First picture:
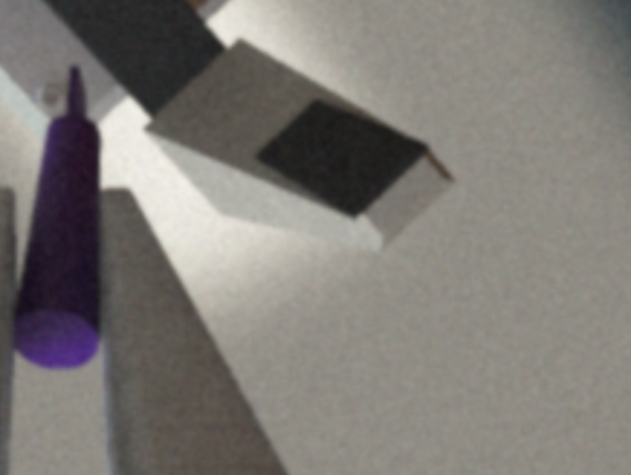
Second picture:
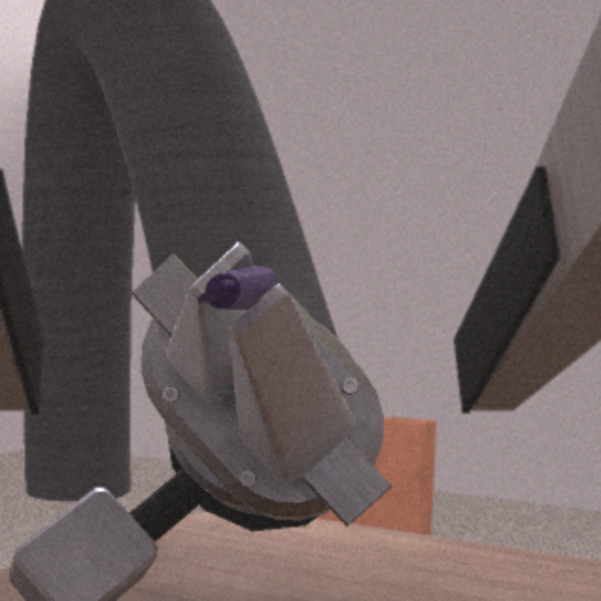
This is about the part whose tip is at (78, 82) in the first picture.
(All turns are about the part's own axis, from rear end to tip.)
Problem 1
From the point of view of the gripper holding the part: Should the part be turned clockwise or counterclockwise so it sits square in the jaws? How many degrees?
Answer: 11.2 degrees clockwise

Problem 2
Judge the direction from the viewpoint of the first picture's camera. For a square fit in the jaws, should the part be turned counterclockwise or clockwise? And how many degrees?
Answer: 11.2 degrees clockwise

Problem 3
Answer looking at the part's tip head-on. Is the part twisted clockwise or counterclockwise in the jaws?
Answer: clockwise

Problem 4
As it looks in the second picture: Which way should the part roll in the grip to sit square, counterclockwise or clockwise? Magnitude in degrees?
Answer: 11.2 degrees counterclockwise
